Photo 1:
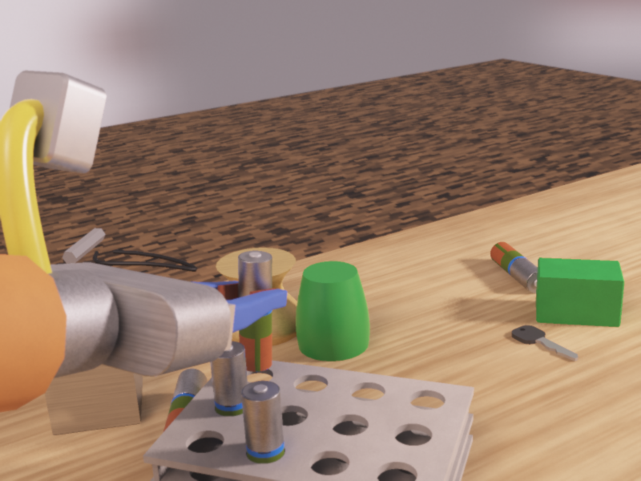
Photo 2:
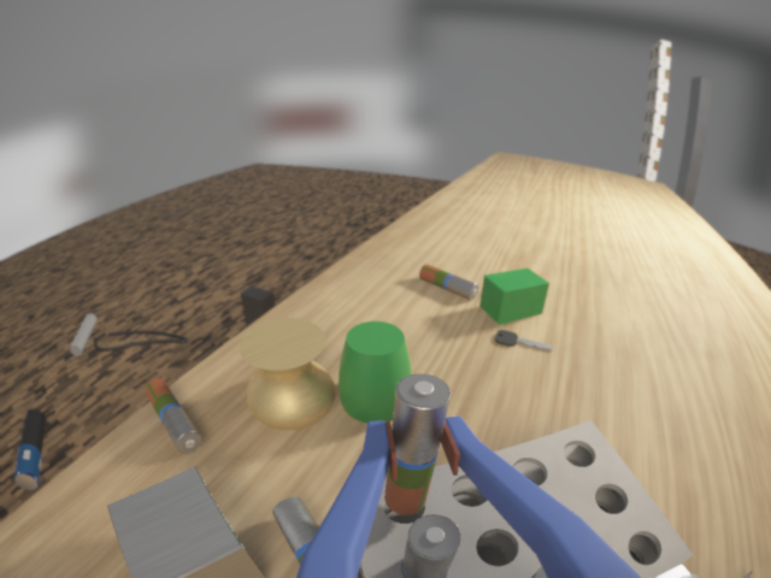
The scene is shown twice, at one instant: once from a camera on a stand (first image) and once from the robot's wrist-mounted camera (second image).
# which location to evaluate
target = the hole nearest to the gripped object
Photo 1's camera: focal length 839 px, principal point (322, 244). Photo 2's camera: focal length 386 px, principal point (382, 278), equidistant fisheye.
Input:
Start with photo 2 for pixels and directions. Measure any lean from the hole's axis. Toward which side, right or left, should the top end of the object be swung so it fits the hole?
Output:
left
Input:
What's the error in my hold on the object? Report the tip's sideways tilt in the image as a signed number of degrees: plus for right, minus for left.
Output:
-2°
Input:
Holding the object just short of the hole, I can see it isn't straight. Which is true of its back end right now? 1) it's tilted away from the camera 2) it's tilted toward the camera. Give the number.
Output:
1
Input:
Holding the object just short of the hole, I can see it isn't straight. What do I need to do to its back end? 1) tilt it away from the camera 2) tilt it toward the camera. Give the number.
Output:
2
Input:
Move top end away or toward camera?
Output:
toward
